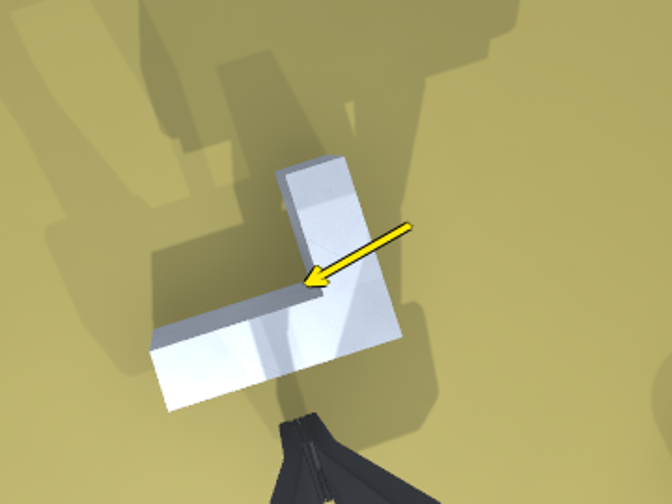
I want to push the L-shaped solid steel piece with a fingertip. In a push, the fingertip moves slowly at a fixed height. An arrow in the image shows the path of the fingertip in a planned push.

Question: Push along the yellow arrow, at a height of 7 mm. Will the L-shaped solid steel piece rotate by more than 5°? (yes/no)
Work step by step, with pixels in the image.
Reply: The push goes from (408, 226) to (308, 282).
In the image, it goes mostly left.
The center of mass is at (289, 294). Projected to the push's height, it's at (286, 290).
The push's line passes through the center of mass.
Pushing left, through the center of mass, slides it with almost no turn.
Answer: no
